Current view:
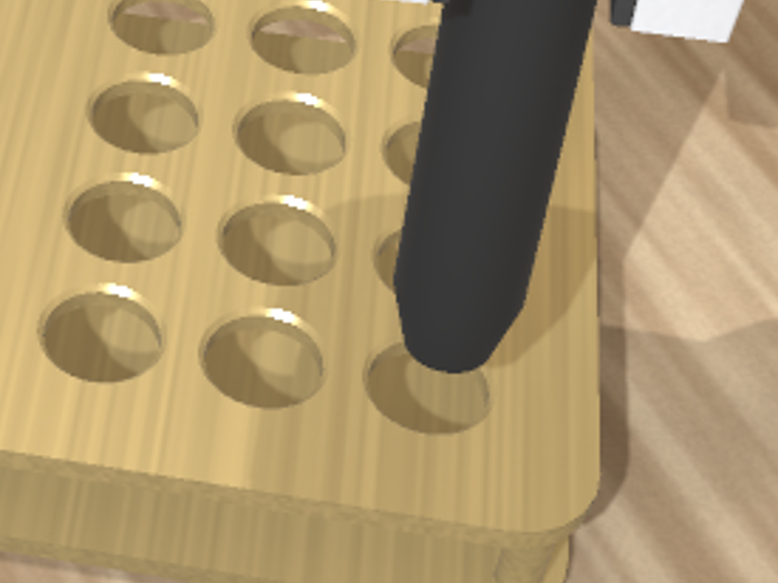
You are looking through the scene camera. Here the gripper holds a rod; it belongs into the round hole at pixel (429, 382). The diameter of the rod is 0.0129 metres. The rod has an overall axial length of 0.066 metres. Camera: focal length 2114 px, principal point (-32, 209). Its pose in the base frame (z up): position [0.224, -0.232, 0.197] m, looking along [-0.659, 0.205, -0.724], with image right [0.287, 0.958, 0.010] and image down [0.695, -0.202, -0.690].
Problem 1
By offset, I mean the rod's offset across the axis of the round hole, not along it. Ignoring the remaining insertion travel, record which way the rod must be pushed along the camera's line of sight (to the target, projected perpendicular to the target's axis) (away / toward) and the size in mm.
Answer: Away, 7 mm
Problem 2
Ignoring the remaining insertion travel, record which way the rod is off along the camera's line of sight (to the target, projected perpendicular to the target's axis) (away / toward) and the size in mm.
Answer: Toward, 7 mm
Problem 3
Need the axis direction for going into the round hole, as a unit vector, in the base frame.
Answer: [0.00, 0.00, -1.00]
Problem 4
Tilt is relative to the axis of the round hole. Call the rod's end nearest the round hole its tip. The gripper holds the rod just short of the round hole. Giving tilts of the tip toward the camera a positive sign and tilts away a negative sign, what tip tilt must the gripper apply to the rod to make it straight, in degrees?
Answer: -4°
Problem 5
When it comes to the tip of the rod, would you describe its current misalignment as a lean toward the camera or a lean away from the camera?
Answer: Toward
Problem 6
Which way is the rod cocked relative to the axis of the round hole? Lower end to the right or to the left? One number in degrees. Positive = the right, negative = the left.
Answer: +2
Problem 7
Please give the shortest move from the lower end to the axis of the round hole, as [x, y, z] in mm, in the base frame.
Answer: [-6.2, 3.7, 0.0]
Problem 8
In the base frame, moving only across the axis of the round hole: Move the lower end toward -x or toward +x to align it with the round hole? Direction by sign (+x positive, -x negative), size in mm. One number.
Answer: -6
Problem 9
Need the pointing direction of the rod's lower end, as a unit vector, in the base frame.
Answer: [0.08, -0.01, -1.00]
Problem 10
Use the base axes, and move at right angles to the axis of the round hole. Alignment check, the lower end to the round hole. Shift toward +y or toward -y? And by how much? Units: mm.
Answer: +y, 4 mm
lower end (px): (447, 341)
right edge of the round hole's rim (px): (489, 398)
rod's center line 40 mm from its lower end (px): (515, 21)
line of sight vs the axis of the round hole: 41°
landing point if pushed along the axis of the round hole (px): (422, 433)
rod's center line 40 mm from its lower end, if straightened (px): (527, 45)
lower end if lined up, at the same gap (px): (453, 289)
